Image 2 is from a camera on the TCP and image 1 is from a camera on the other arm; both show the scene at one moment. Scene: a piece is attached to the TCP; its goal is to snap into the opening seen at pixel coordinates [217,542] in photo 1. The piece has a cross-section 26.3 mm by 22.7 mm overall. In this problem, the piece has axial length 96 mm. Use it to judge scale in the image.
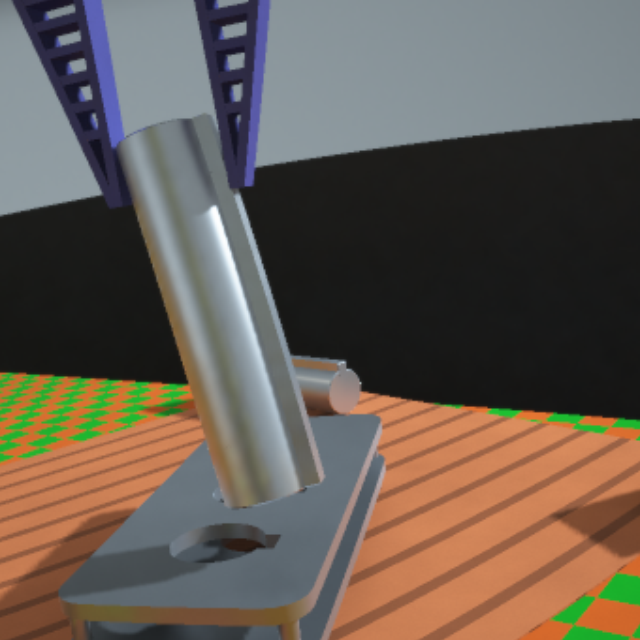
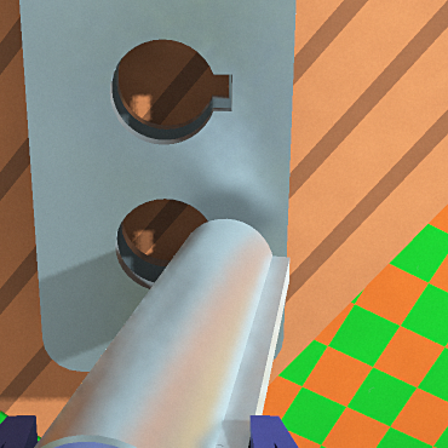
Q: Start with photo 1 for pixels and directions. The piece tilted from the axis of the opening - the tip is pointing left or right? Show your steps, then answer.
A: Tip at (268, 494)
50 mm back along its center line: (212, 305)
If it were straight, that would be at (241, 300)
The difference has a component of 28.9 px left
At about 4.04 px/mm, that's 28.9 / 4.04 = 7.2 mm
Its rear end leans asin(7.2 / 50) = 8° that way, so its tip points right
So: Right

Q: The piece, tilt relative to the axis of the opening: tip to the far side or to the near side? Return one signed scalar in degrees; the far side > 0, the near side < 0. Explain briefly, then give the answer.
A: If it were straight, the piece would be seen about 70° from end-on
It's seen about 80° from end-on
Its rear end leans 80 - 70 = 10° to the far side, so its tip points to the near side
So: -10

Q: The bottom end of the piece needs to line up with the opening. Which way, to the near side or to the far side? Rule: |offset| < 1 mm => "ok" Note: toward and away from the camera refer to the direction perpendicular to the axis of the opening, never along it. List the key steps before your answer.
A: Photo 1: tip at (268, 494), opening at (217, 542)
Photo 2: tip at (226, 264), opening at (165, 246)
Let g be the gap along the axis, d the offset away from photo 1's camera, and s the offset to the right in photo 1
s ≈ 14.8 mm
In photo 1 it looks 10.0 mm out along the axis: 0.92 g + 0.38 d - 0.01 s = 10.0
In photo 2 it looks 2.7 mm out along the axis: 0.4 g - 0.83 d - 0.38 s = 2.7
Solving: g = 12.7 mm, d = -3.9 mm
So: Far side

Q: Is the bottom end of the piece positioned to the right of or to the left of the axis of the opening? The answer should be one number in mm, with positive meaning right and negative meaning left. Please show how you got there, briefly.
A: Tip at (268, 494), opening at (217, 542)
Gap along the axis ≈ 12.7 mm
Pushed straight in, it lands at (273, 540)
Its miss has a component of 56.3 px right
Scale that way ≈ 3.81 px/mm
Offset = 56.3 / 3.81 = 14.8 mm
So: 14.8

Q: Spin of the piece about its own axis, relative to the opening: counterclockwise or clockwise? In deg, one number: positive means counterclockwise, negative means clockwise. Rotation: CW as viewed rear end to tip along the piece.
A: 0

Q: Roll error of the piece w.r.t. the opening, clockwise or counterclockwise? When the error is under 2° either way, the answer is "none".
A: none

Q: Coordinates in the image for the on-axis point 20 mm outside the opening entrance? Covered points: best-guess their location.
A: (206, 471)

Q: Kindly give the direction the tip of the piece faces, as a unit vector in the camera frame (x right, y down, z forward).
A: [0.29, 0.96, 0.04]

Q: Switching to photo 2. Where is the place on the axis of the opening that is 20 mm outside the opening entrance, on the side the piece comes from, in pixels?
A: (161, 281)

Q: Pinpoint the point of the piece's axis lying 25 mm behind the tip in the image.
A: (208, 301)

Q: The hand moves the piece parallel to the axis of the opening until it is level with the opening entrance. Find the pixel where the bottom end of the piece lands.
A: (225, 243)
